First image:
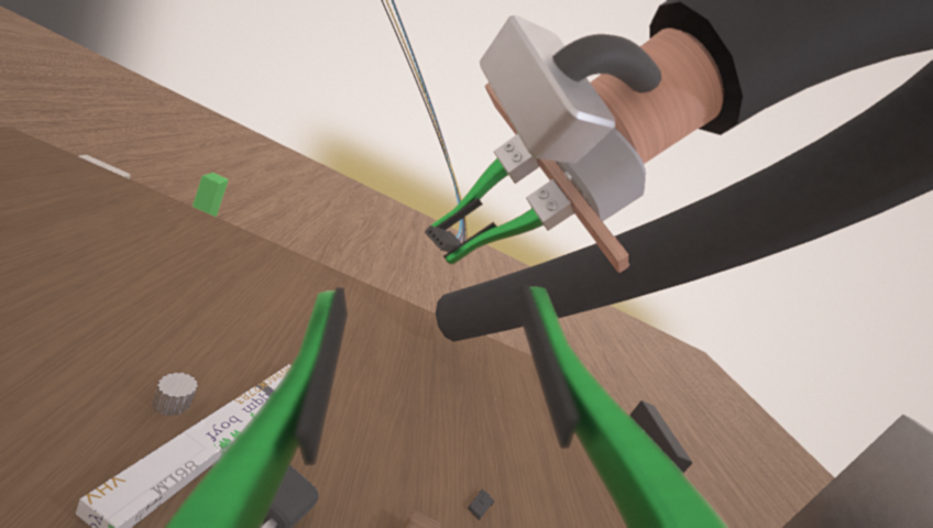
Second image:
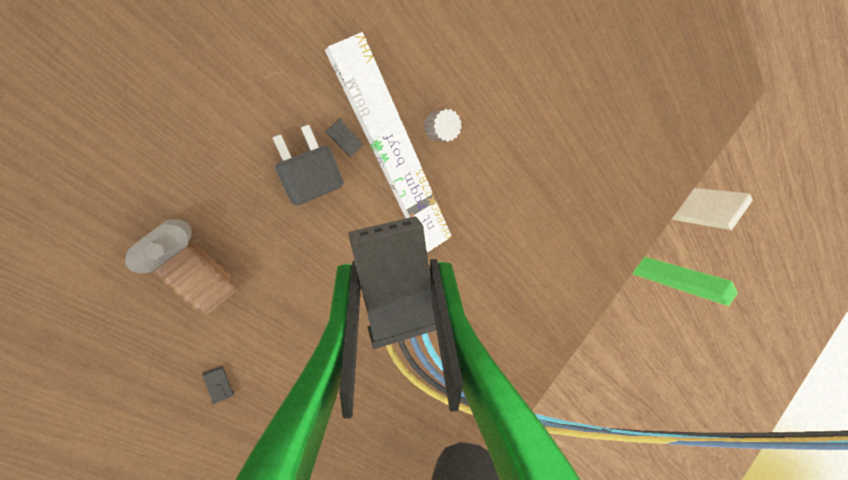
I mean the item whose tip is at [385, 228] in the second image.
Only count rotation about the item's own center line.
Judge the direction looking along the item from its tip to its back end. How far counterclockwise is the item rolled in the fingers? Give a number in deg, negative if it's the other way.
10.8
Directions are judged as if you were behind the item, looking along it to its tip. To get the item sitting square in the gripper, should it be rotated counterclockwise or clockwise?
counterclockwise
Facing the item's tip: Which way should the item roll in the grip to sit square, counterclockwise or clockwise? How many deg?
clockwise, 10.8°
